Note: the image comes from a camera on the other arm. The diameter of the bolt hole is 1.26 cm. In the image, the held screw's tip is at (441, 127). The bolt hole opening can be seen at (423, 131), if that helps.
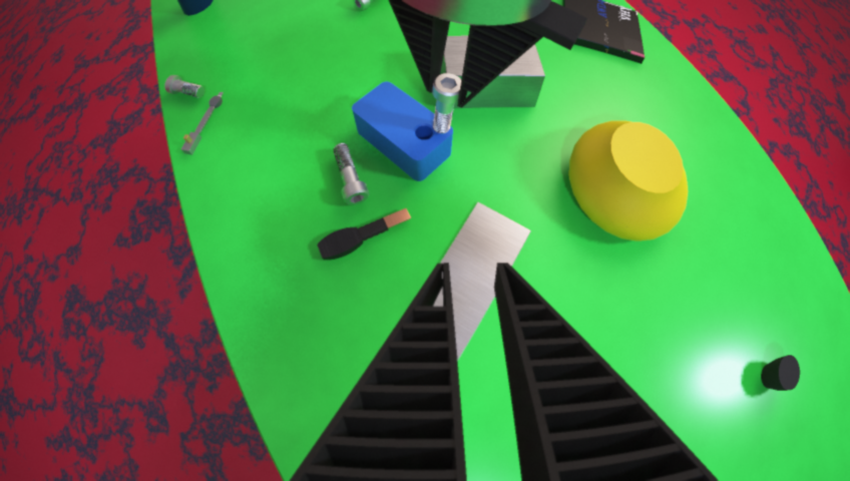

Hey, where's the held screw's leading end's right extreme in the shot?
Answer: (449, 127)
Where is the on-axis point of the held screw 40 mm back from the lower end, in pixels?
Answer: (447, 89)
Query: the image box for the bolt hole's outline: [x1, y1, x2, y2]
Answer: [415, 124, 432, 138]
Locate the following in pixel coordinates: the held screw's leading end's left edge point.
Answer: (433, 126)
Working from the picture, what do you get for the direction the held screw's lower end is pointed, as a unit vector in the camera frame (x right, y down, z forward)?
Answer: [-0.07, 0.35, 0.94]
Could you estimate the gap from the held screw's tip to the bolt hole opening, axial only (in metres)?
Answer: 0.0034 m
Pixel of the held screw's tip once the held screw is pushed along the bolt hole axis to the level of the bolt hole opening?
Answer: (441, 130)
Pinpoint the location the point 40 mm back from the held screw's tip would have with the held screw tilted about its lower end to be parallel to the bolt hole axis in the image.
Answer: (442, 89)
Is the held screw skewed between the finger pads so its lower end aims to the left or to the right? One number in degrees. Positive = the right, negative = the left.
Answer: 0
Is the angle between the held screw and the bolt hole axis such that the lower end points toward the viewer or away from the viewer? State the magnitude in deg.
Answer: Away, 1°
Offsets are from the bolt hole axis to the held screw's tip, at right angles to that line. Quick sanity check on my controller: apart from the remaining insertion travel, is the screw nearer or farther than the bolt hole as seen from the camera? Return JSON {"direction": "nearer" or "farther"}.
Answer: {"direction": "farther"}
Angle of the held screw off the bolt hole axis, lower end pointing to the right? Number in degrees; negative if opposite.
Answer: -4
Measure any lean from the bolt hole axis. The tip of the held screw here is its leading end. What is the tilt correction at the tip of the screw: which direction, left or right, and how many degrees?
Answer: Right, 4°
